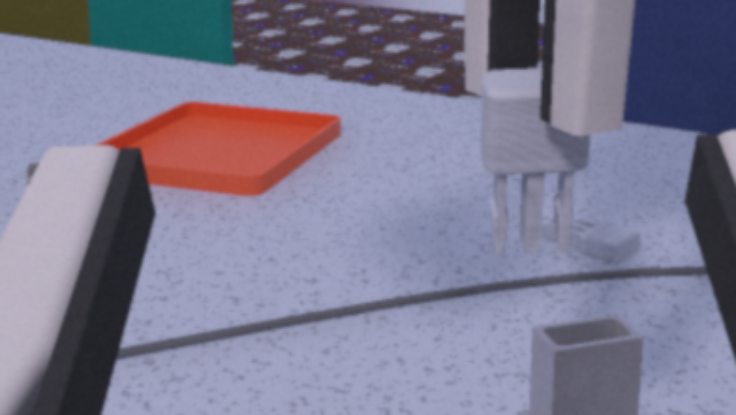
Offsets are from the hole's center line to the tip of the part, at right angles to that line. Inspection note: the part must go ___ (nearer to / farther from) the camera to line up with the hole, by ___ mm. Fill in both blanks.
Farther from, 7.4 mm

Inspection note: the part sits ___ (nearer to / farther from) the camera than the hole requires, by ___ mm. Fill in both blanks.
Nearer to, 7.4 mm

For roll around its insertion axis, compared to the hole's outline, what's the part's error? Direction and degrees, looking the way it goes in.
Clockwise 14°

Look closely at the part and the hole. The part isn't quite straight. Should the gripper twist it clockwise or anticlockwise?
anticlockwise

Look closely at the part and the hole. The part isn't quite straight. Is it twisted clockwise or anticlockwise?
clockwise

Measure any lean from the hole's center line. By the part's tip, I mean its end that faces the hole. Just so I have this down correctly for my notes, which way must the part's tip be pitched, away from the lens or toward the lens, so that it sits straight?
Toward

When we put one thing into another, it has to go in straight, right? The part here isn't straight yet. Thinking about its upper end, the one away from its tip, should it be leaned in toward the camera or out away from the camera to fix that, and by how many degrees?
Out away from the camera, 16 degrees.

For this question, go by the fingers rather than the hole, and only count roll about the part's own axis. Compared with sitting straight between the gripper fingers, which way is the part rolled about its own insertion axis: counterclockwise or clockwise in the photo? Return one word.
clockwise

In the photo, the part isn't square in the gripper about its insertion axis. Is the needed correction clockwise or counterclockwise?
Counterclockwise

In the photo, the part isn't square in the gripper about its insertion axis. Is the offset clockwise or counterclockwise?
Clockwise

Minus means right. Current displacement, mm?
12.7 mm

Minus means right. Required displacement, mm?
-12.7 mm

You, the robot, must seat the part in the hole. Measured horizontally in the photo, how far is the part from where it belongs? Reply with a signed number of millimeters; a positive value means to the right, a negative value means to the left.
-12.7 mm
